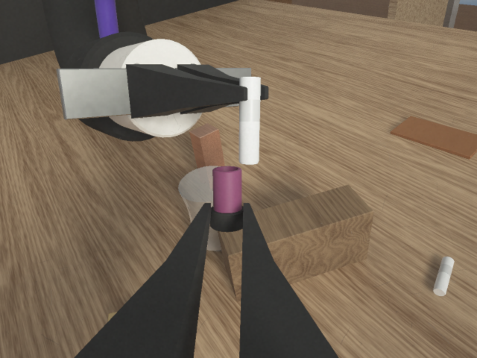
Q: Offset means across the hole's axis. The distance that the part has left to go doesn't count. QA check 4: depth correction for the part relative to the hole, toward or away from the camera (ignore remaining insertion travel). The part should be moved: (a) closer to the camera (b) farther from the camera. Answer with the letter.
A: a
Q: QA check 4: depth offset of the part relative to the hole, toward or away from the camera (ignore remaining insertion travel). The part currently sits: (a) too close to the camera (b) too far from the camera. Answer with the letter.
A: b
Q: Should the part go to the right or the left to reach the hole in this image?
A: The left
